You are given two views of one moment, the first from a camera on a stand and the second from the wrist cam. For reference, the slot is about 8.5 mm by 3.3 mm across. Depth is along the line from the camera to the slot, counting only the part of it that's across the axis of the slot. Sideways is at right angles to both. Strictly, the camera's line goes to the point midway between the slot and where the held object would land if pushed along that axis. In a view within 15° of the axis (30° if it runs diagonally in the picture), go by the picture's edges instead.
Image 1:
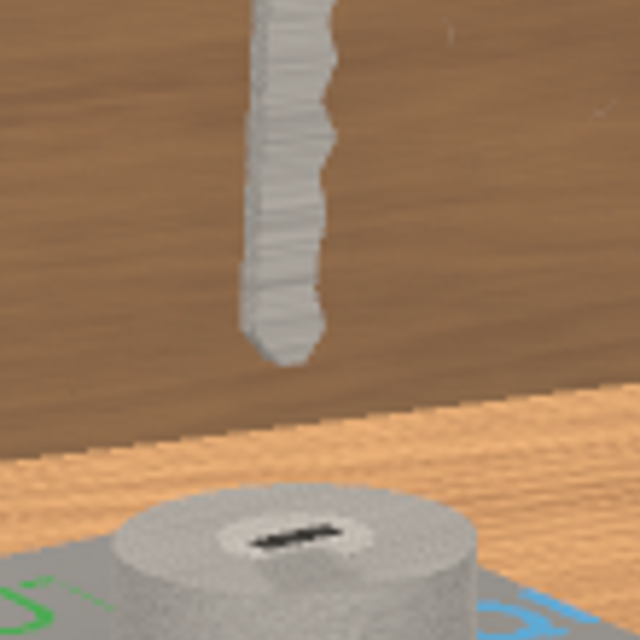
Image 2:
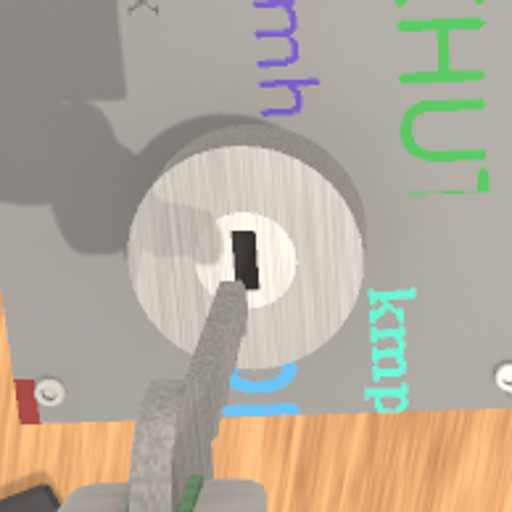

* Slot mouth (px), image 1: (295, 537)
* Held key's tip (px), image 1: (284, 361)
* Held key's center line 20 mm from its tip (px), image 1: (293, 139)
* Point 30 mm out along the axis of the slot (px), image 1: (296, 208)
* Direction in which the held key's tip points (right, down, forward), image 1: [-0.06, 0.99, 0.15]
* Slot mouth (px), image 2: (245, 260)
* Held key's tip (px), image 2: (236, 300)
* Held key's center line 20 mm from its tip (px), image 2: (212, 375)
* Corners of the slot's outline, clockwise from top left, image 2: (231, 231), (255, 230), (259, 289), (236, 290)
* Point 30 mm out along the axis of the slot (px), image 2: (212, 350)
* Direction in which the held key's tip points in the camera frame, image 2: [0.01, -0.34, 0.94]
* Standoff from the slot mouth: 16 mm
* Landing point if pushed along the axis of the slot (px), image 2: (252, 256)
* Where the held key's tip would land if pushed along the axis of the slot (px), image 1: (284, 535)
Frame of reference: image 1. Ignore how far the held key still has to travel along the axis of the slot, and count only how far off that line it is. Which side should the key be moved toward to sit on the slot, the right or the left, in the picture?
right
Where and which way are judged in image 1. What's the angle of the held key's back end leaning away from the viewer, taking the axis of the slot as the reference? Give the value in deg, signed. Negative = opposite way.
1
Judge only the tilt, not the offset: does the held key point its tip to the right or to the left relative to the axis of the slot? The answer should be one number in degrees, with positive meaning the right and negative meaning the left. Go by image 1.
-2
